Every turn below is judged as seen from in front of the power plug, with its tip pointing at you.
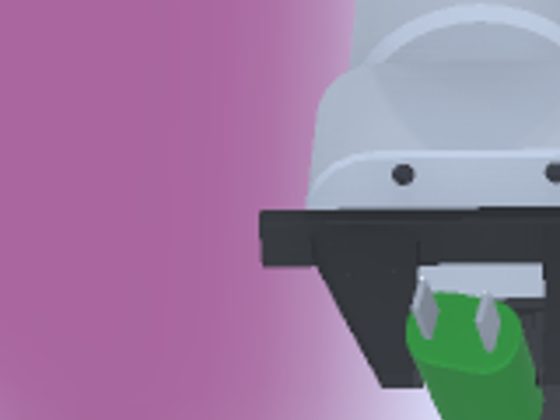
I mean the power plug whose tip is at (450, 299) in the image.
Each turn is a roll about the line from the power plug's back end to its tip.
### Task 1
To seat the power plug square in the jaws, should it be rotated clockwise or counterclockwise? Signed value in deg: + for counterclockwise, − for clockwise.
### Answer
15
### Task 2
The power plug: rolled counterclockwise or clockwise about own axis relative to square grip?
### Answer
Clockwise
